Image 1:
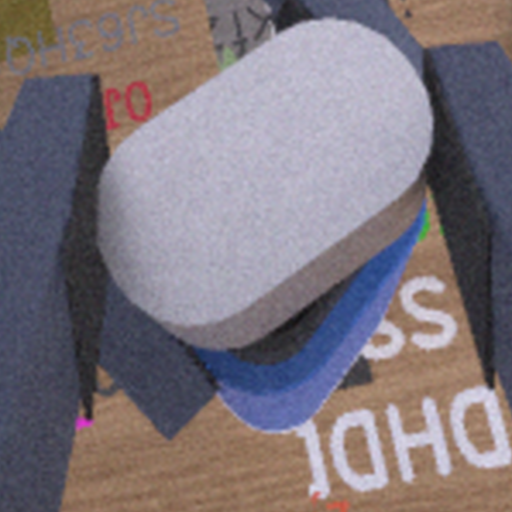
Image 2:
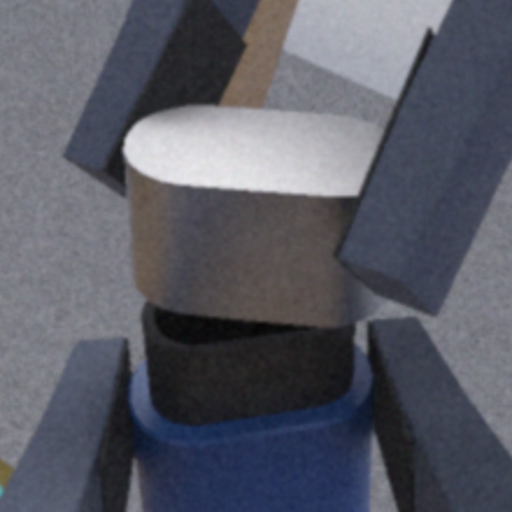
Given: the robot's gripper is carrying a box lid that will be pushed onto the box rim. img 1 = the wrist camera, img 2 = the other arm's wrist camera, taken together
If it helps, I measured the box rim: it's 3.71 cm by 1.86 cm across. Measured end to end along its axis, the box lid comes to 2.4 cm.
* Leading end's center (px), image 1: (280, 207)
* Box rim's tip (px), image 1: (301, 220)
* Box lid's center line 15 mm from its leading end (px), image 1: (270, 180)
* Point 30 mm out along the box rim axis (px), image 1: (302, 169)
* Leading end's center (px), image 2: (259, 271)
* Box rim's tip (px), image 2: (248, 305)
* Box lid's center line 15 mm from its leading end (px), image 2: (262, 196)
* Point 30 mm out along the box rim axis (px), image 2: (242, 152)
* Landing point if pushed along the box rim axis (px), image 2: (261, 312)
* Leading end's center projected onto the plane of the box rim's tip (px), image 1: (281, 219)
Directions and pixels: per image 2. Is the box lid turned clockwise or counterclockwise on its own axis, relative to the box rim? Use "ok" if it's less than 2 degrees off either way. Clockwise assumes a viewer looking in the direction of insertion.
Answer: Clockwise
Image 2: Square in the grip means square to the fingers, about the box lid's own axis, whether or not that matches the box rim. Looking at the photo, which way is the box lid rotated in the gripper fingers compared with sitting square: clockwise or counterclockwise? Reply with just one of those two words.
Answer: counterclockwise
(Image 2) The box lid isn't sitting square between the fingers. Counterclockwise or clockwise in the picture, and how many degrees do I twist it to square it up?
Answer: Clockwise, 29°
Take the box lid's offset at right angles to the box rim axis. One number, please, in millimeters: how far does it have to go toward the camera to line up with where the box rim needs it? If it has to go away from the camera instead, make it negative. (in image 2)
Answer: -1.9 mm
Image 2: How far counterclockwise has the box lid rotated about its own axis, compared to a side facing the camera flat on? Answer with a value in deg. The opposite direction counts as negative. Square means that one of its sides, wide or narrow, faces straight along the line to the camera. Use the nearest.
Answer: -4
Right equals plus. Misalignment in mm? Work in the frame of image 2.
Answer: 2.1 mm
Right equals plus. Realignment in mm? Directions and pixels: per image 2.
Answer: -2.1 mm
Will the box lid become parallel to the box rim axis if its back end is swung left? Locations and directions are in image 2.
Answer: Yes
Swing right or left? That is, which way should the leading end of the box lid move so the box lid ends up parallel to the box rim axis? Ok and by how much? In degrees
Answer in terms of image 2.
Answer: 3 degrees right
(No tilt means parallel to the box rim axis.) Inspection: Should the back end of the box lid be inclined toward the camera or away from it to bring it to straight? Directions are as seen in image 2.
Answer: The back end should be inclined 3° away from the camera.
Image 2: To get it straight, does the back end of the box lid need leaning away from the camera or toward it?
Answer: Away from the camera
